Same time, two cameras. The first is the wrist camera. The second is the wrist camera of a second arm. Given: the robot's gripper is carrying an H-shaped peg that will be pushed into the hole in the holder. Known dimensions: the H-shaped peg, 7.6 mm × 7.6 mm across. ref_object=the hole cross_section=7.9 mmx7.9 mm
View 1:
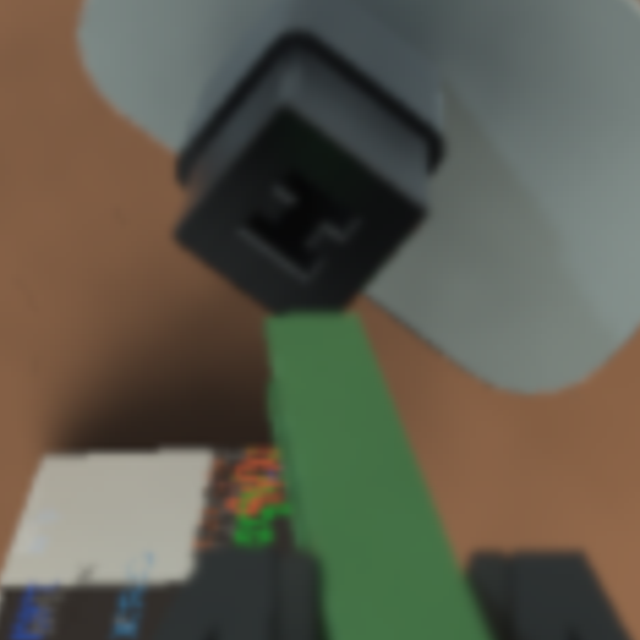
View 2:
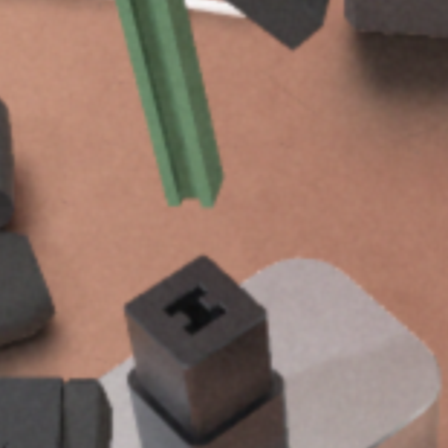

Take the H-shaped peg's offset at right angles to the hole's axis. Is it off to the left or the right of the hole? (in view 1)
right
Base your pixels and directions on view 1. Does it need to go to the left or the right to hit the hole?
left
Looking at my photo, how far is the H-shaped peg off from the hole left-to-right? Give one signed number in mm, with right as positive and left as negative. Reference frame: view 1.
+2.6 mm
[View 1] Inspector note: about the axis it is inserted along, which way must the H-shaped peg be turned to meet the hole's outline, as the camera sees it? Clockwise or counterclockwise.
clockwise
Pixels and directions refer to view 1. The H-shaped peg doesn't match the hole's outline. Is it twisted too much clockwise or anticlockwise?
anticlockwise
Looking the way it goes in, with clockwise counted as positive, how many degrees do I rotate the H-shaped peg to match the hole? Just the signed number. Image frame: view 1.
+39
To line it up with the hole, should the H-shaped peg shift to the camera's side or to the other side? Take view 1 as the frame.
the camera's side
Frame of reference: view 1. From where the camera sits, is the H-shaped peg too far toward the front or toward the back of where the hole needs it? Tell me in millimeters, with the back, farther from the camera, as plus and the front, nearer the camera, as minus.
+1.9 mm
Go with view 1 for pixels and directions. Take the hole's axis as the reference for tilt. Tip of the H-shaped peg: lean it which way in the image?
Right
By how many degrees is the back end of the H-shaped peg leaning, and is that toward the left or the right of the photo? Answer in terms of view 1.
6°, toward the right.
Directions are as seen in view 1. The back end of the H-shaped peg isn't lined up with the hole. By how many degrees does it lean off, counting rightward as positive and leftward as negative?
+6°
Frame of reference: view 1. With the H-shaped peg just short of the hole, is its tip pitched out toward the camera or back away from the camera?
Back away from the camera
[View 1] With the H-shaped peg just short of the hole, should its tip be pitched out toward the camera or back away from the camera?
Out toward the camera
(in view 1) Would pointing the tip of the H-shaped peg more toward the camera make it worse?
No
